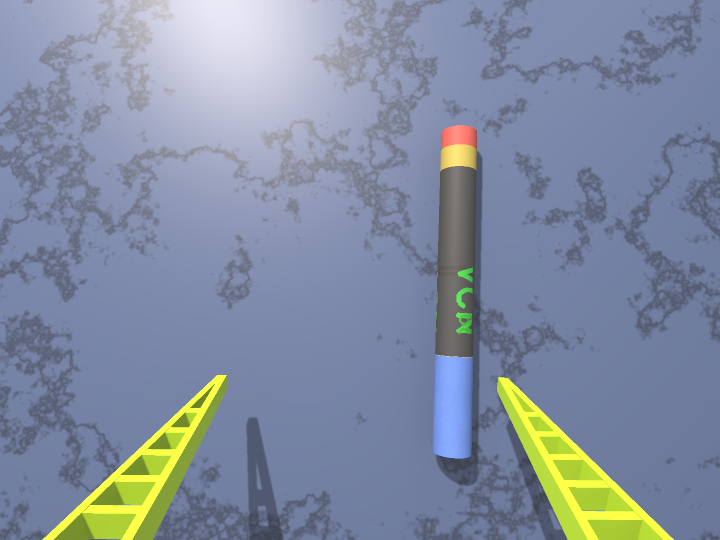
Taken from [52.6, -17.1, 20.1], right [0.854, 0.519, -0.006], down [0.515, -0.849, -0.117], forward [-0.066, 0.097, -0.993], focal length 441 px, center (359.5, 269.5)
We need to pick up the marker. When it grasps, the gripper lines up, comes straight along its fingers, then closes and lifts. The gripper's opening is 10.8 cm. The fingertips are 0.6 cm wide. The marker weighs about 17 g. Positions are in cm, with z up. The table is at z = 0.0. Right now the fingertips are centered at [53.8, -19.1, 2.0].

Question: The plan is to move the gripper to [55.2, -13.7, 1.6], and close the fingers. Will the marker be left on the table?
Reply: Yes
